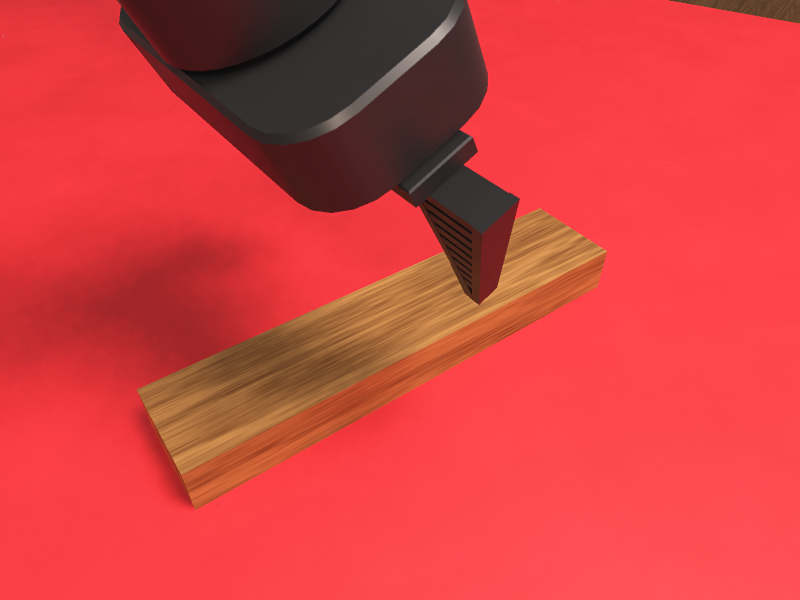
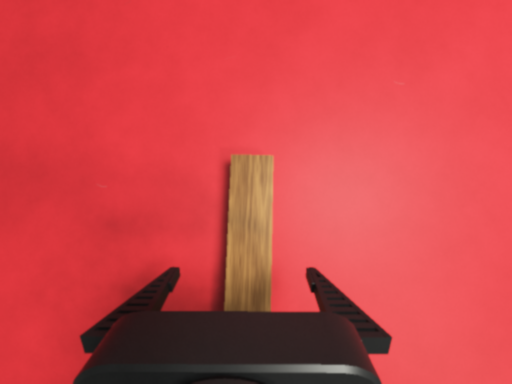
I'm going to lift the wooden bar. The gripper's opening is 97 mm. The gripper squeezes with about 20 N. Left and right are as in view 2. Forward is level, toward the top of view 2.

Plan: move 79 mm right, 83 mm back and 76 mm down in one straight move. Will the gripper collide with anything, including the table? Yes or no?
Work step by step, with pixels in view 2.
Path of the gripper's tip: [242, 271] to [321, 338]
Height above the table: 71 mm to -5 mm
After 85 mm, a finger hits the wooden bar at [240, 320].
Answer: Yes

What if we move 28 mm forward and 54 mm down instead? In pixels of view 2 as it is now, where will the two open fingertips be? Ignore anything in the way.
[199, 231] and [293, 232]

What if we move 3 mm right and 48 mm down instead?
[199, 261] and [297, 261]

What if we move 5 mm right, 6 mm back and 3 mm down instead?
[187, 279] and [311, 279]

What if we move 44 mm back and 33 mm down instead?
[190, 314] and [299, 315]
